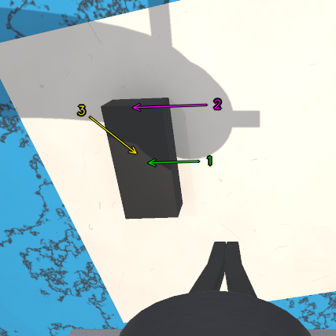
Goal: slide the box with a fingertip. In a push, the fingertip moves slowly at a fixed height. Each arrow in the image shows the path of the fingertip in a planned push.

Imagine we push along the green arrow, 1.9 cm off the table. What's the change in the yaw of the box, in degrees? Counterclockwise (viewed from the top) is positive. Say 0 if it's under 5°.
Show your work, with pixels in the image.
The push goes from (198, 161) to (148, 162).
In the image, it goes mostly left.
The center of mass is at (146, 160).
The push's line passes through the center of mass.
Pushing left, through the center of mass, slides it with almost no turn.
Answer: 0
